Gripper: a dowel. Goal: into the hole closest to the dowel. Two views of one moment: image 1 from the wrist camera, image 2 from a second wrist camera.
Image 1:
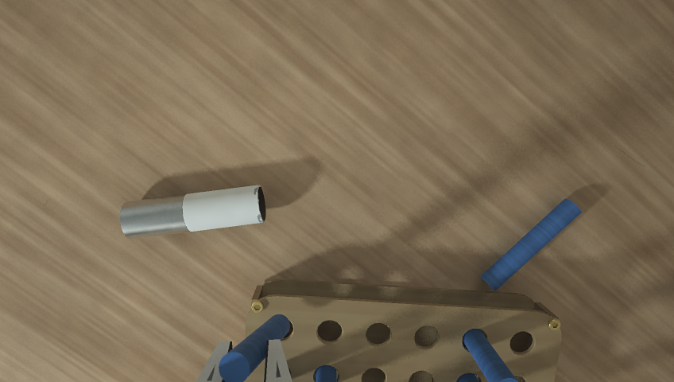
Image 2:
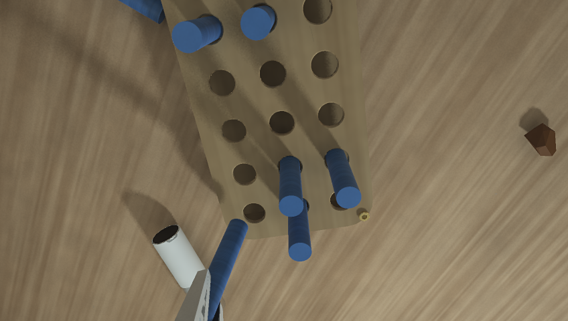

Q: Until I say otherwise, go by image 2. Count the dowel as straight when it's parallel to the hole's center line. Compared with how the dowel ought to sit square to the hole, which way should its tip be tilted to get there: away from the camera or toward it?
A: Away from the camera
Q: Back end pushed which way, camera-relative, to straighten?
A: Toward the camera.
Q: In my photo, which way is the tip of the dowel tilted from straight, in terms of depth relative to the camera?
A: Toward the camera
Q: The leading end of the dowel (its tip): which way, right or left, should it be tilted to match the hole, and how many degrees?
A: Left, 9.2°
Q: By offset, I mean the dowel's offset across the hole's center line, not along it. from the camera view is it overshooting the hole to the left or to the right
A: to the left
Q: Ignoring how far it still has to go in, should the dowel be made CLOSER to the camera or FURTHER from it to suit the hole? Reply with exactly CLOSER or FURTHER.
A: CLOSER
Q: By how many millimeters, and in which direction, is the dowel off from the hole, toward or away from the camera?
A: 2.6 mm away from the camera
